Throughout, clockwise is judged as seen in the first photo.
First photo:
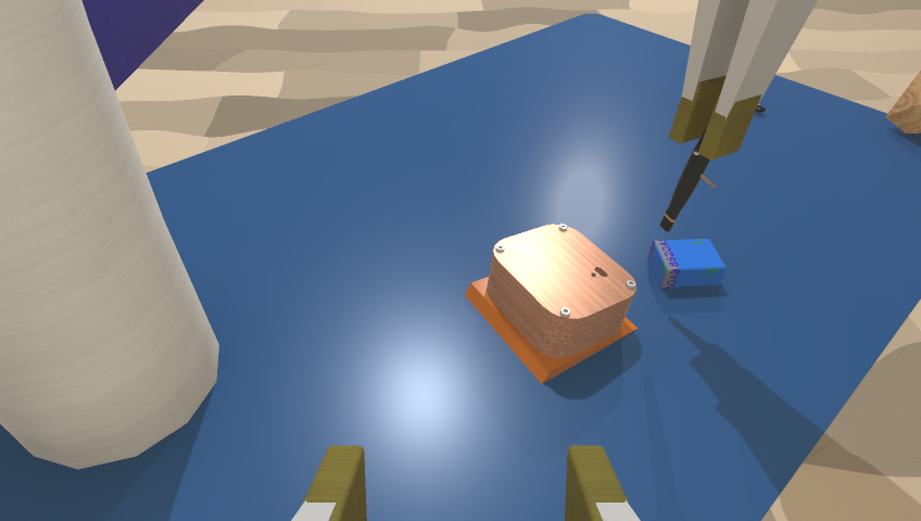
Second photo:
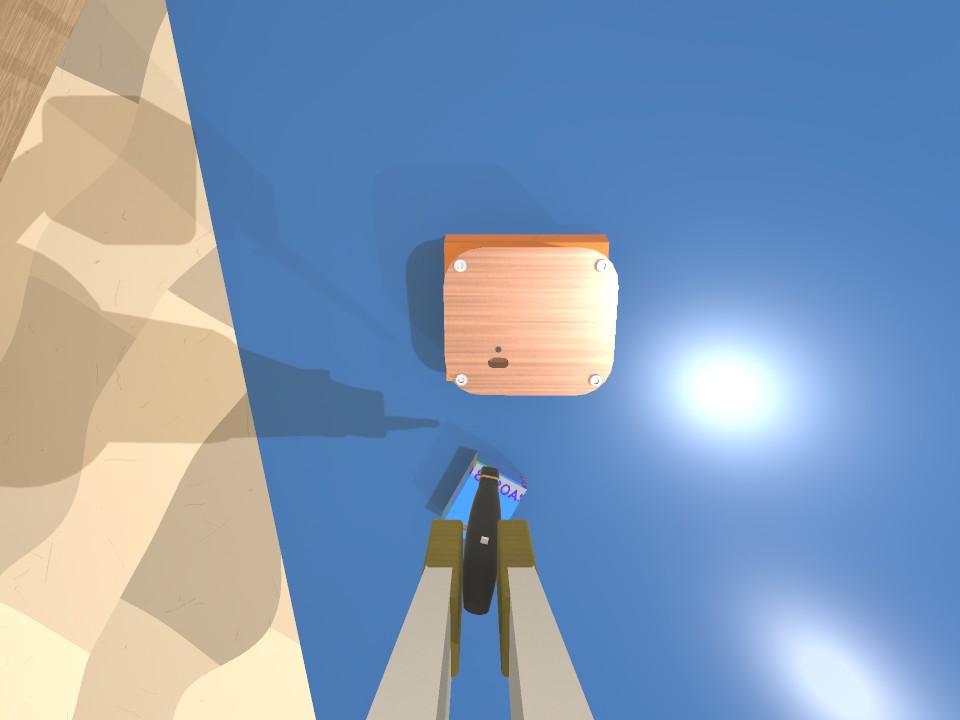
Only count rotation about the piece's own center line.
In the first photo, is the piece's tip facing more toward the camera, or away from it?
away
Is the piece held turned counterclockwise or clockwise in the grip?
clockwise
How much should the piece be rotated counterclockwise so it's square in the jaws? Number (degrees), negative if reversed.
+10.8
